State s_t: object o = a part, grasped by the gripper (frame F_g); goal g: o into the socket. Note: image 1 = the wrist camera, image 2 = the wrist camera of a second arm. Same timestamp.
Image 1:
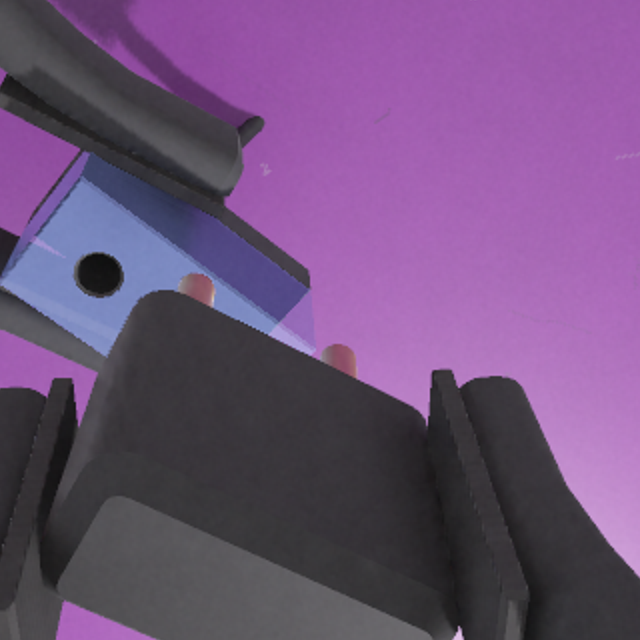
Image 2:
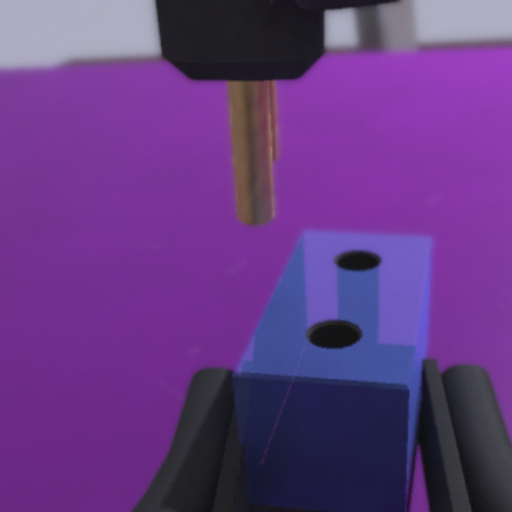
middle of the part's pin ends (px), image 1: [268, 323]
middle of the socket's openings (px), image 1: [158, 317]
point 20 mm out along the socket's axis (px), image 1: [144, 397]
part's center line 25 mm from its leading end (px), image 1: [259, 440]
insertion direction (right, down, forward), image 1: [0.02, -0.49, 0.87]
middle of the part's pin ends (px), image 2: [259, 188]
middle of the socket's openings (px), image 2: [346, 294]
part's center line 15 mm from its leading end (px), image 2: [252, 66]
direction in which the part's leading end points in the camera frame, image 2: [-0.01, 0.83, 0.56]
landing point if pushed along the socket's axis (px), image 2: [265, 260]
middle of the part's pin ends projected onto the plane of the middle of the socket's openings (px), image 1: [267, 287]

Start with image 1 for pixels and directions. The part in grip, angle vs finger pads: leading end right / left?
right

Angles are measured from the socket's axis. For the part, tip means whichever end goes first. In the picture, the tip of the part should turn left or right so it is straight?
left

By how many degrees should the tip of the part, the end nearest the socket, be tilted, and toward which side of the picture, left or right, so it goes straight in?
2° to the left

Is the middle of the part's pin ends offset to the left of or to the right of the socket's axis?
right

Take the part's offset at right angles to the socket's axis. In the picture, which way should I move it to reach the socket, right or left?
left

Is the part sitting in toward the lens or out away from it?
in

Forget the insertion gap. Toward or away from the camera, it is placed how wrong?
Too much toward the camera

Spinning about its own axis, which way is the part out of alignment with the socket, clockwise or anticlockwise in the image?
It's out anticlockwise.

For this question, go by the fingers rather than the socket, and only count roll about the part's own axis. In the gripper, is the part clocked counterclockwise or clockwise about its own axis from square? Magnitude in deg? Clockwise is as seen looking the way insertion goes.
clockwise, 29°

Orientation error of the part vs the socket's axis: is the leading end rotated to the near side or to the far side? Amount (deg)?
0°

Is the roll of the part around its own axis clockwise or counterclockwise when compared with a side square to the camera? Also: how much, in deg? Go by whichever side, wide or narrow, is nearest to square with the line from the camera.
clockwise, 24°

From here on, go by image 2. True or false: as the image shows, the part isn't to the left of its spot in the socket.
False
